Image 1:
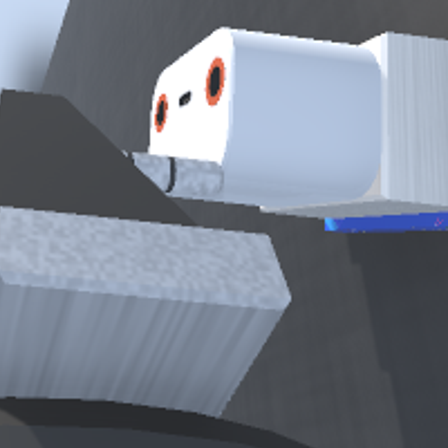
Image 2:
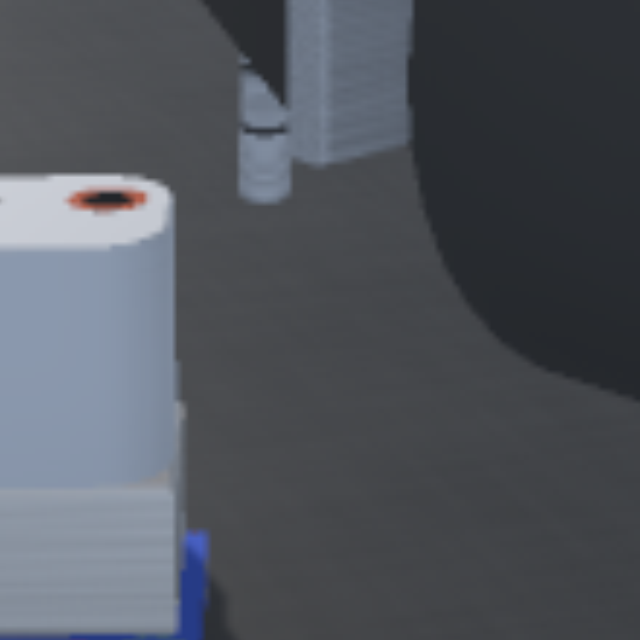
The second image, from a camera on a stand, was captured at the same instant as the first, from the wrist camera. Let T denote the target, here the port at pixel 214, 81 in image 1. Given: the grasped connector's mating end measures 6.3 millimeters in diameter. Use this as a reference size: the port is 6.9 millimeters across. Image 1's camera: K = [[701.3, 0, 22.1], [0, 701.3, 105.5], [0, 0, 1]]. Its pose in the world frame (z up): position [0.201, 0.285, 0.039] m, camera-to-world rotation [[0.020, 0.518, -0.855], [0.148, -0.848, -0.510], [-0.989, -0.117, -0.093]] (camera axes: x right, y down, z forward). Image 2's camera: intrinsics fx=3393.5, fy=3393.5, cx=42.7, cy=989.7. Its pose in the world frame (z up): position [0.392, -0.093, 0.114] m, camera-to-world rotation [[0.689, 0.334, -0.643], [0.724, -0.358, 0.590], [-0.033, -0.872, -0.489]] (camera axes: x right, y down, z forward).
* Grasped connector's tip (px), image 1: [219, 179]
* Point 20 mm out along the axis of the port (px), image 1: [124, 70]
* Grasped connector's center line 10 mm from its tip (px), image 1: [164, 174]
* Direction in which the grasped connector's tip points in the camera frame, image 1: [0.99, 0.11, 0.11]
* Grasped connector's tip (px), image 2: [264, 199]
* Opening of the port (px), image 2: [107, 199]
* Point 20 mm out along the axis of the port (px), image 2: [104, 49]
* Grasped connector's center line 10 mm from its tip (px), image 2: [265, 120]
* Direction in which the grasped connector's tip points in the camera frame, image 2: [0.02, 0.87, 0.49]
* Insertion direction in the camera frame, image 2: [0.03, 0.87, 0.49]
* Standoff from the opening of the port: 6.7 mm
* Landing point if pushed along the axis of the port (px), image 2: [264, 251]
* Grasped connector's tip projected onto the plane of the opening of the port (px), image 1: [254, 183]
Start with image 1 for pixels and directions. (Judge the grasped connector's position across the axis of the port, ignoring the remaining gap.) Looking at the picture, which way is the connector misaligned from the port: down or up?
Down
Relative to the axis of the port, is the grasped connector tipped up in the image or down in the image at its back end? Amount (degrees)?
Down, 0.2°
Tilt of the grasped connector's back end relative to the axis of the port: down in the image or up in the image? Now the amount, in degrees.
Down, 0.2°
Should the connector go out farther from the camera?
Yes
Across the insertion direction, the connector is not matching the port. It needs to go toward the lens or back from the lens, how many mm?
Back from the lens, 25.7 mm.
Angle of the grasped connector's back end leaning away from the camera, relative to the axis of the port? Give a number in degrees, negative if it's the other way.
-0.8
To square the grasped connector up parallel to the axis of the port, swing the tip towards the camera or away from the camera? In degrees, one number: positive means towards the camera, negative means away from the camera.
+0.8
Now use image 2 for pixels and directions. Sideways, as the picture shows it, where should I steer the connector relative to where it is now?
Further left
